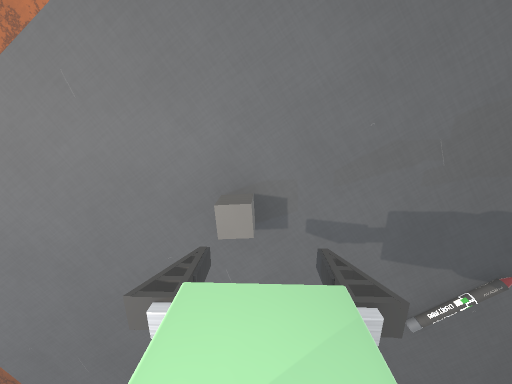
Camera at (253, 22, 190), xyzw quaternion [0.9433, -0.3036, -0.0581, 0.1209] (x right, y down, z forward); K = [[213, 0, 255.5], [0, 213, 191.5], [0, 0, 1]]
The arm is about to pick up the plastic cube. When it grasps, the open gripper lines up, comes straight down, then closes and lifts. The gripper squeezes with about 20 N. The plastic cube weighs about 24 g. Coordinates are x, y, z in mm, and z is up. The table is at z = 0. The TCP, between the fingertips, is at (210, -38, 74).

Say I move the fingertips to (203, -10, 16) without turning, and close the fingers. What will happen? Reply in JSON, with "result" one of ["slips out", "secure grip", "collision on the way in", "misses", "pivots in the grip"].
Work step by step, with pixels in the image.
Open fingertips: (200, 199) and (275, 200)
Their height above the table: 16 mm
Way in: clear.
The fingers overlap it by 14 mm from their tips.
Width at the pads: 29 mm
Once gripped, the pads press on it head-on.
Weight: about 24 g
Center of mass: (236, 215), 13 mm horizontally from the middle of where it's gripped
The pads can hold that.
Answer: {"result": "secure grip"}

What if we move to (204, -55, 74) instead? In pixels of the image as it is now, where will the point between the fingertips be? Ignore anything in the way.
(271, 282)

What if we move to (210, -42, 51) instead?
(266, 243)
